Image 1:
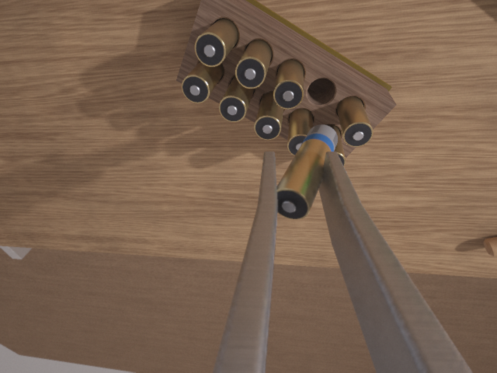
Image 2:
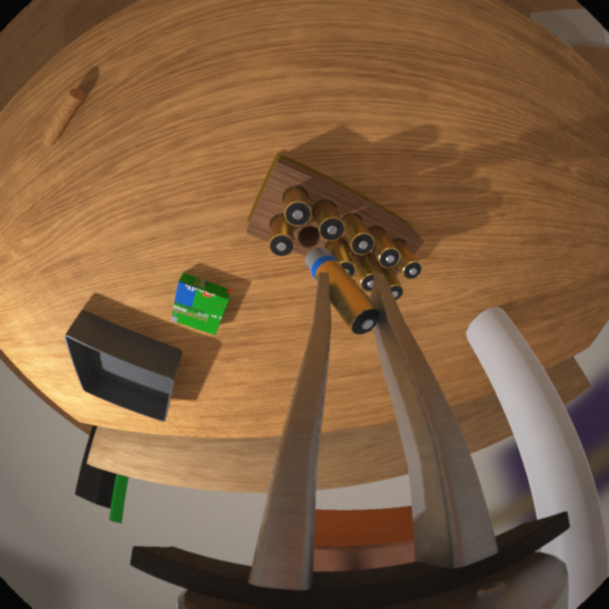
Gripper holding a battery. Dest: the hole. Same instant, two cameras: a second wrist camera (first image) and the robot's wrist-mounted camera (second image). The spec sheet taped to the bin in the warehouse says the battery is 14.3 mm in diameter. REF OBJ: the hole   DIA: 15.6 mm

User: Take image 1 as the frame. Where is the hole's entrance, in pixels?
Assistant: (321, 92)
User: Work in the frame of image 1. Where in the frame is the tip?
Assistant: (322, 138)
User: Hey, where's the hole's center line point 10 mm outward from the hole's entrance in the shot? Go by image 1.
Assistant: (322, 99)
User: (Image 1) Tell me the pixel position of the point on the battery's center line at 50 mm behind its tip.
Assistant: (289, 205)
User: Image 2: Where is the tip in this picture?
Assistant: (317, 258)
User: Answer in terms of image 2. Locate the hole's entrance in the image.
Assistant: (310, 236)
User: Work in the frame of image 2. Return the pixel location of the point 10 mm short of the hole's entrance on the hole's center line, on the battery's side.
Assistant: (311, 243)
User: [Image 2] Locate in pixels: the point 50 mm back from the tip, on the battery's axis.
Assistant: (366, 322)
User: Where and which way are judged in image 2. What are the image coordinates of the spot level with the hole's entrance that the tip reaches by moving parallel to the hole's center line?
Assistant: (310, 228)
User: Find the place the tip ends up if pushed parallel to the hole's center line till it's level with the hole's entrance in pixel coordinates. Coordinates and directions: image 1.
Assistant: (318, 102)
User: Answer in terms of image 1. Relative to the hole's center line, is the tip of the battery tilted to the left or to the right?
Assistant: right
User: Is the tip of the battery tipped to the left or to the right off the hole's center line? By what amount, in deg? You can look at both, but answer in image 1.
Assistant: right, 15°
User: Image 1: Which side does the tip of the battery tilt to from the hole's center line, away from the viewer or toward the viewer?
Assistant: away
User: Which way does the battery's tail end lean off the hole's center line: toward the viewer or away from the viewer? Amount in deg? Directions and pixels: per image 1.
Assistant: toward, 5°
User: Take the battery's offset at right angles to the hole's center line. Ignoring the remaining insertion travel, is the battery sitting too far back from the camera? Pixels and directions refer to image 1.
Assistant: Yes.
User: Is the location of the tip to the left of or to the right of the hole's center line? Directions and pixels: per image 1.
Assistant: left
